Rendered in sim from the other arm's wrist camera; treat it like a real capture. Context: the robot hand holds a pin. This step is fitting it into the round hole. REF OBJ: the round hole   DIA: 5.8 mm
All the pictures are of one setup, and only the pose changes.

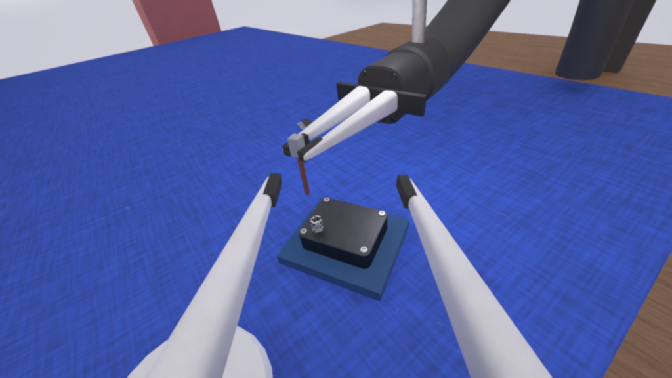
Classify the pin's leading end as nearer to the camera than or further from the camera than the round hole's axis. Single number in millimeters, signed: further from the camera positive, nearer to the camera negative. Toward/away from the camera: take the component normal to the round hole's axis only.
2.3
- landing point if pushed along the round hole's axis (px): [313, 218]
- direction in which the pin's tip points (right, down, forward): [0.11, 0.77, 0.62]

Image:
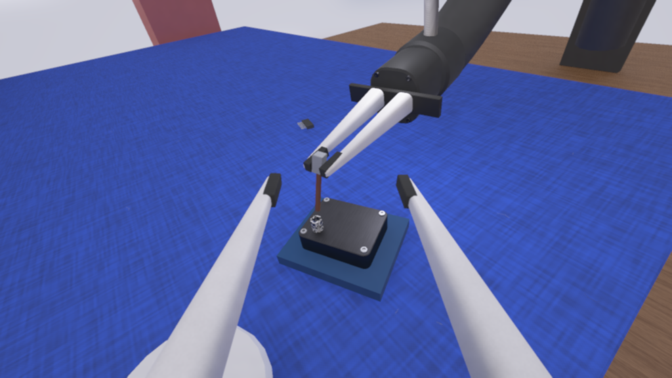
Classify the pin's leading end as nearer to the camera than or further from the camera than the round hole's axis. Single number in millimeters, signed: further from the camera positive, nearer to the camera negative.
-4.0
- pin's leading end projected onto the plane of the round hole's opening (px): [319, 221]
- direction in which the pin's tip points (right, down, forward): [-0.07, 0.82, 0.56]

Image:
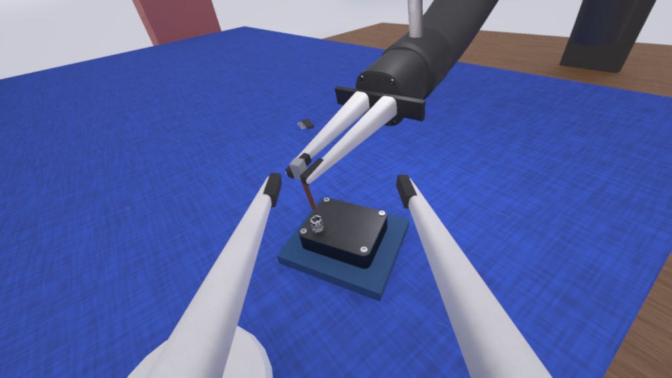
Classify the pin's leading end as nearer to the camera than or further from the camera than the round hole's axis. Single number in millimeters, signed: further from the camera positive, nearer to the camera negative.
2.1
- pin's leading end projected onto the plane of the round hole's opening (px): [316, 217]
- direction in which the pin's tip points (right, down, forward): [0.19, 0.69, 0.69]

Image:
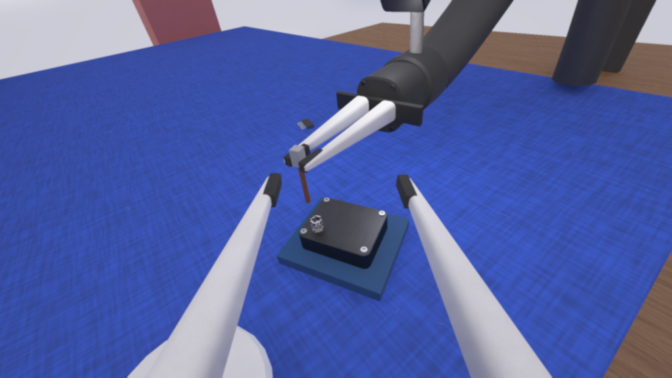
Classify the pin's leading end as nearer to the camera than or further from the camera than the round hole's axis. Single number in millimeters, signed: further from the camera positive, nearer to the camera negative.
3.8
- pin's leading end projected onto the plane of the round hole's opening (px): [311, 217]
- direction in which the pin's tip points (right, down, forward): [0.11, 0.78, 0.62]

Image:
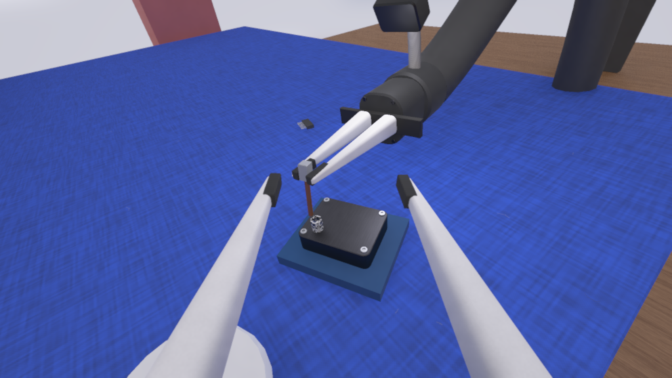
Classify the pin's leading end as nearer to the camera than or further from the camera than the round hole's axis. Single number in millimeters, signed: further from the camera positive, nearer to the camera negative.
5.0
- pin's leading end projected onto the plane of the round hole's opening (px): [311, 216]
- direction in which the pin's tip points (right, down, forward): [0.04, 0.83, 0.56]
